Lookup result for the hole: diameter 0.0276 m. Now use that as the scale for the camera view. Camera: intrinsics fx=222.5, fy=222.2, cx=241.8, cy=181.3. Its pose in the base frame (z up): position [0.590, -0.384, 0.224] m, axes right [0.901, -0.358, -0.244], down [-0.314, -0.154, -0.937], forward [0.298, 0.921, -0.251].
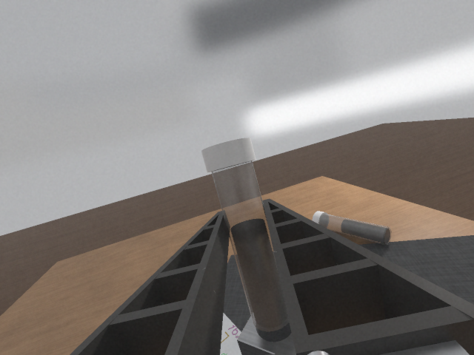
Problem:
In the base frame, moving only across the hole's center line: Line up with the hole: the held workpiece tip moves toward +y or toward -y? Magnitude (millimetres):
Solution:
3 mm +y
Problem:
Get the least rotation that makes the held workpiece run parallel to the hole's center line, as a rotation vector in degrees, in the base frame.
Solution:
[10, -3, 0]
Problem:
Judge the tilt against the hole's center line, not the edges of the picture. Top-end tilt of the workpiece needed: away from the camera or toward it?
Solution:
The top end needs tilting 11° toward the camera.
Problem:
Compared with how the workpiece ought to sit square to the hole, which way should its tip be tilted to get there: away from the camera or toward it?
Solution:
Away from the camera
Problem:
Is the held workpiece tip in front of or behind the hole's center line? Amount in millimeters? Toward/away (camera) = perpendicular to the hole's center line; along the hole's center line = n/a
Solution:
4 mm in front
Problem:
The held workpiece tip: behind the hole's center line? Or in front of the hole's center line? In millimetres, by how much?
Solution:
4 mm in front
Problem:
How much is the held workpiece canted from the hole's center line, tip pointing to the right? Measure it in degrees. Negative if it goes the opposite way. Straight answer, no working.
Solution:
0
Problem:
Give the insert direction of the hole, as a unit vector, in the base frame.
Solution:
[0.00, 0.00, -1.00]
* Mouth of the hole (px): [274, 322]
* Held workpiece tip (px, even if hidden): [272, 317]
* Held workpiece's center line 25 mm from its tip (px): [263, 282]
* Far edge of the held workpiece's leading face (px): [269, 306]
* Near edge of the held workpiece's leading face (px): [275, 330]
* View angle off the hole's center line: 42°
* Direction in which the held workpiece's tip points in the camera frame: [0.26, 0.96, 0.07]
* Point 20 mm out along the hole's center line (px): [268, 300]
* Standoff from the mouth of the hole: 9 mm
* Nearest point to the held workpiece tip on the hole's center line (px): [272, 312]
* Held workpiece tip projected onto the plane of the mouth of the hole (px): [275, 327]
